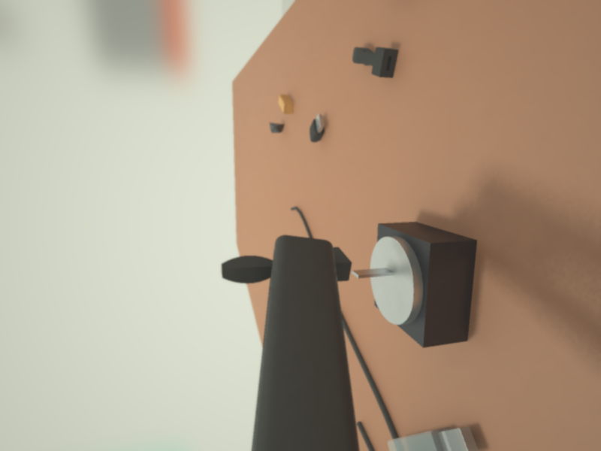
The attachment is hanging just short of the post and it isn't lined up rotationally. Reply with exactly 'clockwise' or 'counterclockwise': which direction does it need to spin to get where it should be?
counterclockwise
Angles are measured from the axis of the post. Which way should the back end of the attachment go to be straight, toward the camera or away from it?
Away from the camera, by 3°.
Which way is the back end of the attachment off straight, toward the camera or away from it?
Toward the camera, by 3°.
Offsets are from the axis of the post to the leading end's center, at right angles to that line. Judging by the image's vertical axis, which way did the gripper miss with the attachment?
Up
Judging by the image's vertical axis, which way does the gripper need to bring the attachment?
Down
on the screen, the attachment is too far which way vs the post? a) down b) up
b
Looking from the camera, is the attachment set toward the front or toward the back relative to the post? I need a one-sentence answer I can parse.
It is set toward the front.
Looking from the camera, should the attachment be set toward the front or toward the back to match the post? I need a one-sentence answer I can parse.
It should be set toward the back.
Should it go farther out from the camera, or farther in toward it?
Farther out from the camera, 5.8 mm.
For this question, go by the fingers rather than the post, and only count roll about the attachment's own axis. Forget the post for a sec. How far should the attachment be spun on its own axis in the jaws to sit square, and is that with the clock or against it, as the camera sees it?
11 degrees with the clock
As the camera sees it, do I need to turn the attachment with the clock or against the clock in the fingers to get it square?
with
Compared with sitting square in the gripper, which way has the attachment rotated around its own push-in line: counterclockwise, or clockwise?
It has rotated counterclockwise, by 11 degrees.
